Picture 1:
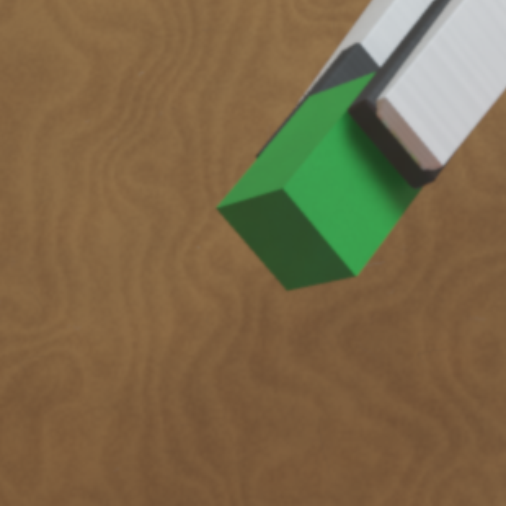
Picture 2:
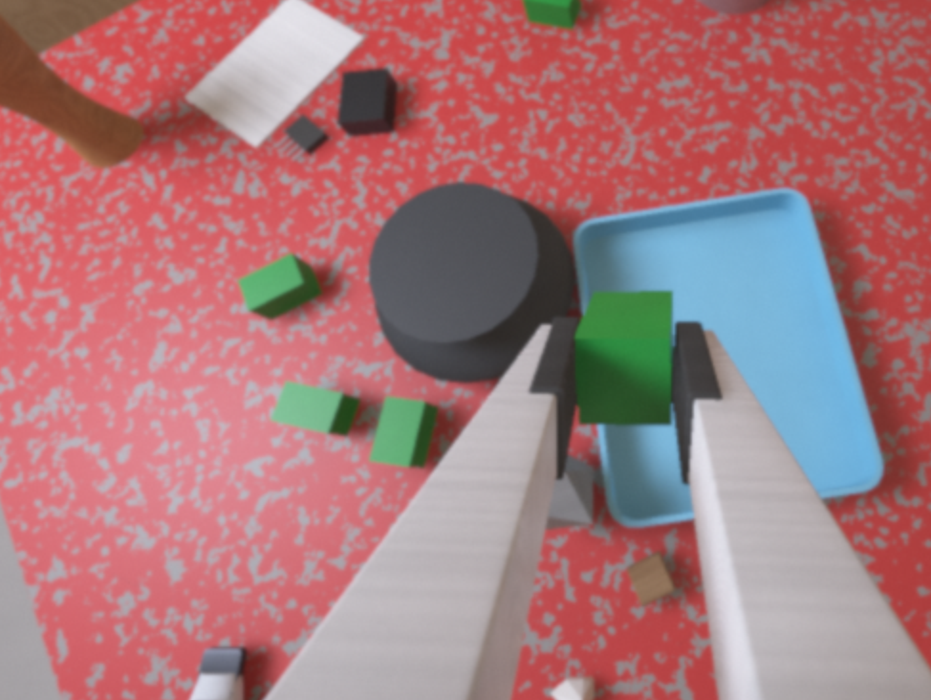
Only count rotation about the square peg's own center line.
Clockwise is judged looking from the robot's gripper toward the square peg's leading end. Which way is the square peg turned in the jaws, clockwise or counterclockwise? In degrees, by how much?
3.9 degrees counterclockwise

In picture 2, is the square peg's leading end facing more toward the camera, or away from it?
away

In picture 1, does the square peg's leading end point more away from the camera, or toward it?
toward

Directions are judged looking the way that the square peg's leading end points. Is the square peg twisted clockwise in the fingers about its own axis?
no
